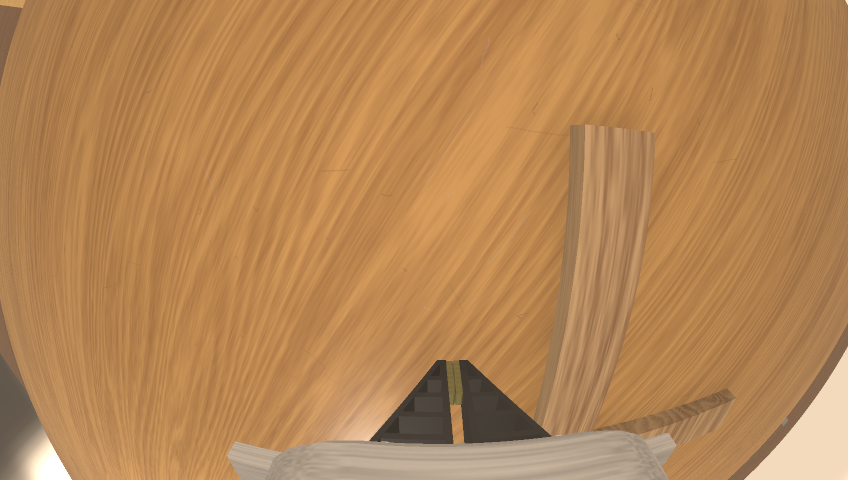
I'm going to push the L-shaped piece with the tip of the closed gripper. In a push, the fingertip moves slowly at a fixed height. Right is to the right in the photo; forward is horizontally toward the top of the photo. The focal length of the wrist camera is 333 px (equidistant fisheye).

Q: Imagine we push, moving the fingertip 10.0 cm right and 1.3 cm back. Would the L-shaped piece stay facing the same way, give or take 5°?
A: No
